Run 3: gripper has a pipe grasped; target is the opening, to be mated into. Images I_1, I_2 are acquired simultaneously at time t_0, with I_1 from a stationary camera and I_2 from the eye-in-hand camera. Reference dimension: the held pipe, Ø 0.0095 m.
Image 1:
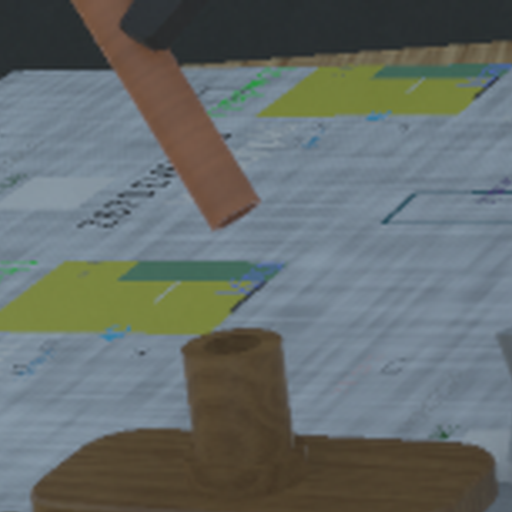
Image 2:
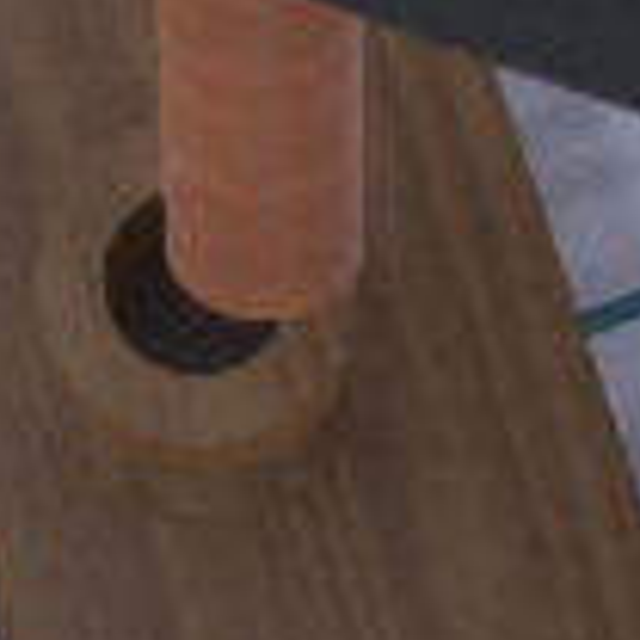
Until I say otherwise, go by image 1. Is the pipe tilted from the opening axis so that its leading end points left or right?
Right
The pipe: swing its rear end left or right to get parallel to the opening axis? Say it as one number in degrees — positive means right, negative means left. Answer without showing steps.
24.3
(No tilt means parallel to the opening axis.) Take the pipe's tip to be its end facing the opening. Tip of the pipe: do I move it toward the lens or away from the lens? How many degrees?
Away from the lens, 25.1°
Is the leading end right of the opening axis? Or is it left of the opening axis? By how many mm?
3.4 mm right
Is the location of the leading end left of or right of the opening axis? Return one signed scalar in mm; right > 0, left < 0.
3.4
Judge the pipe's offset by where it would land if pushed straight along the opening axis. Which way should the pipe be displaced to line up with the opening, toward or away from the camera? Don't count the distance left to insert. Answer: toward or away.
toward
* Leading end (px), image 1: [236, 216]
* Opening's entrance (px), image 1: [231, 344]
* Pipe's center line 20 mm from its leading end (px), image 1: [173, 112]
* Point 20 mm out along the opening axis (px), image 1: [217, 228]
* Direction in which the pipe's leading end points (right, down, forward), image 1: [0.52, 0.85, 0.01]
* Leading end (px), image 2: [264, 244]
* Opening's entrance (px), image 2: [196, 279]
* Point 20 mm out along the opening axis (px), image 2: [189, 222]
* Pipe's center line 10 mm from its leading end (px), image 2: [261, 96]
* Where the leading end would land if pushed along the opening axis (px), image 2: [264, 303]
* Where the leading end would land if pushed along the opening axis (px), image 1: [251, 338]
